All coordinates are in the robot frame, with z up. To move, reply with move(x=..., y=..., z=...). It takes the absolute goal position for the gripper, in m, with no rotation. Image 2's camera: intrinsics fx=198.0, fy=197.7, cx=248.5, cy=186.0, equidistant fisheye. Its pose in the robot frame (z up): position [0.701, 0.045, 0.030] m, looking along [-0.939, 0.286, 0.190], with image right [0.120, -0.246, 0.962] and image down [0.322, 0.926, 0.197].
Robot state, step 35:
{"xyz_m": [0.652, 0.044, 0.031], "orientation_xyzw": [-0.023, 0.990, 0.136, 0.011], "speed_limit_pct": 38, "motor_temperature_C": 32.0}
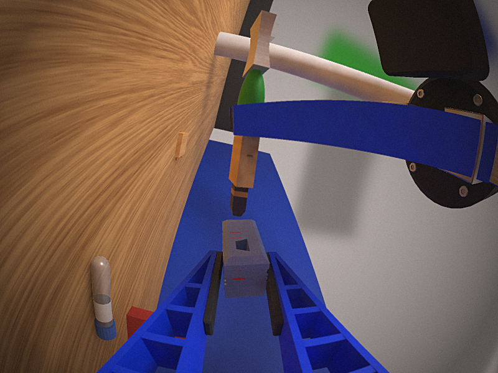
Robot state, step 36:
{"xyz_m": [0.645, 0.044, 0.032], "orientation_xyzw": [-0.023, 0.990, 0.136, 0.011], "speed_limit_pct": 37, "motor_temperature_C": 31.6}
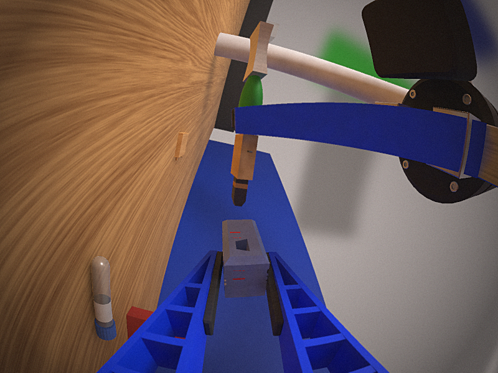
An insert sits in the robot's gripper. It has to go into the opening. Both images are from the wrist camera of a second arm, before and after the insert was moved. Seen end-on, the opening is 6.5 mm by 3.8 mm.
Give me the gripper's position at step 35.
[0.652, 0.044, 0.031]
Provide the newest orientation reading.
[-0.023, 0.990, 0.136, 0.011]
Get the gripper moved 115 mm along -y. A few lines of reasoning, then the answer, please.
Now at [0.645, 0.044, 0.032]
Move by [0.000, -0.115, 0.000]
x: 0.645 + 0.000 = 0.645
y: 0.044 - 0.115 = -0.071
z: 0.032 + 0.000 = 0.032
Final answer: move(x=0.645, y=-0.071, z=0.032)
